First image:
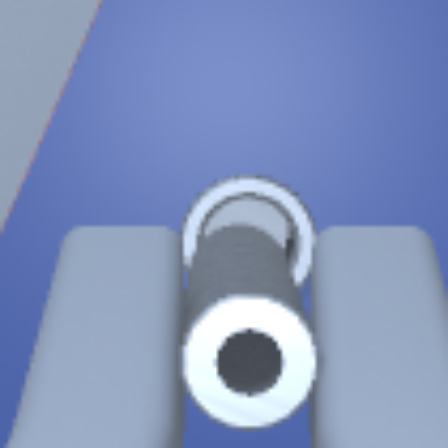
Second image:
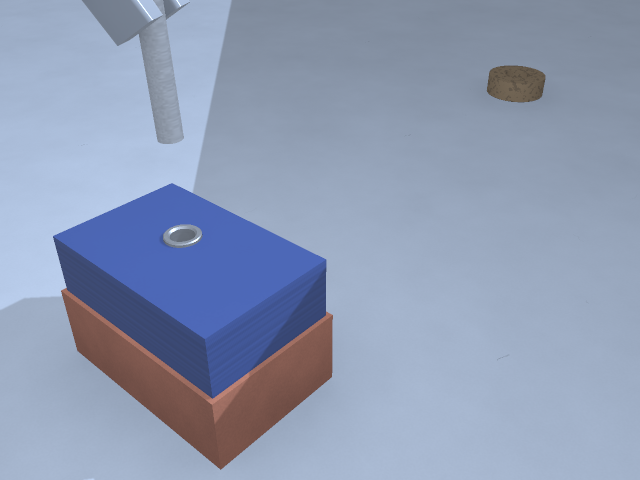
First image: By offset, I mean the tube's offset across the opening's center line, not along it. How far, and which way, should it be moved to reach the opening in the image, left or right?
1 mm right
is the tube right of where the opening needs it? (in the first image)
no
